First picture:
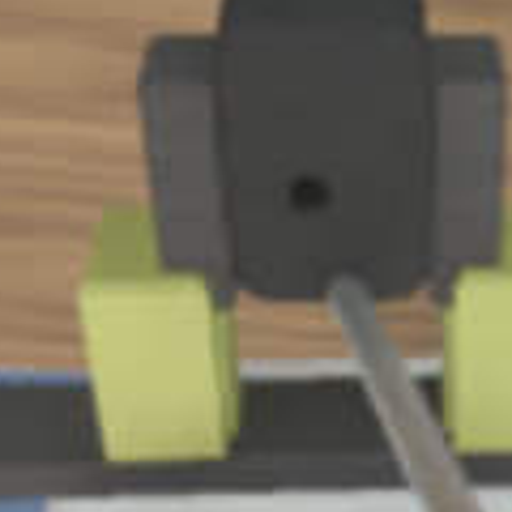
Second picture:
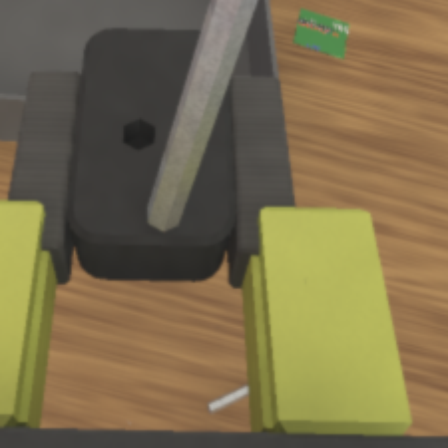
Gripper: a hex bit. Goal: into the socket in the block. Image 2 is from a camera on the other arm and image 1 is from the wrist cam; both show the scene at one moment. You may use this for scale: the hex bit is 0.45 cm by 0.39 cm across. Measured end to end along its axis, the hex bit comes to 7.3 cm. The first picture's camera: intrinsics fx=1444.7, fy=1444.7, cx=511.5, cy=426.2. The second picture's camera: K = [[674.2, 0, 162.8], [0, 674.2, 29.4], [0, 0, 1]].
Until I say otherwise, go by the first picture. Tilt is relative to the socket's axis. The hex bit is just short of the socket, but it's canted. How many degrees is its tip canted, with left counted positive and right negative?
+9°
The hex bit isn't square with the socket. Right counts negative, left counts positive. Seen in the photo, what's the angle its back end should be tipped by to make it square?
9°
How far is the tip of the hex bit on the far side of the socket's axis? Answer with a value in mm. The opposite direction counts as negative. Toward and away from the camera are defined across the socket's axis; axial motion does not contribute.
12.2
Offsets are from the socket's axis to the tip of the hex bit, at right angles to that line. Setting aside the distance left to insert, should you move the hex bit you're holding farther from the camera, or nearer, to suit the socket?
Nearer
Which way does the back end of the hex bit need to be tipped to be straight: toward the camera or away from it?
The back end needs to be tipped away from the camera.
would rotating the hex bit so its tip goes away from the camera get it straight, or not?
no
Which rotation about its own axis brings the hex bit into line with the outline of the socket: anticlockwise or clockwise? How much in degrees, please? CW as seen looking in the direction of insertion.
Clockwise, 2°
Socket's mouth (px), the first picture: (308, 194)
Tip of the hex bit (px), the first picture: (344, 292)
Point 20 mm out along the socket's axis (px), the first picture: (303, 305)
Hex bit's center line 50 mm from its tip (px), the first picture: (442, 491)
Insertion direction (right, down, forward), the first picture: [-0.08, -0.67, 0.74]
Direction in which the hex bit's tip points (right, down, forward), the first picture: [-0.26, -0.41, 0.87]
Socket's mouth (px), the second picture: (139, 134)
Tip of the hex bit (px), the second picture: (162, 218)
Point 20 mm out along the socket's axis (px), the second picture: (138, 52)
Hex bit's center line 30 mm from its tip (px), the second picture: (222, 35)
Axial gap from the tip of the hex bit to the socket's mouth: 0.9 mm
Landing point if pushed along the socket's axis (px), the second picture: (161, 220)
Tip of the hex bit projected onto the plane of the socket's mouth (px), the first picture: (344, 287)
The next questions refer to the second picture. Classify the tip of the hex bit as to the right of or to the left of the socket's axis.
Right
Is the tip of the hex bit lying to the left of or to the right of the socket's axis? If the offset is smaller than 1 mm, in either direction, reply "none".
Right
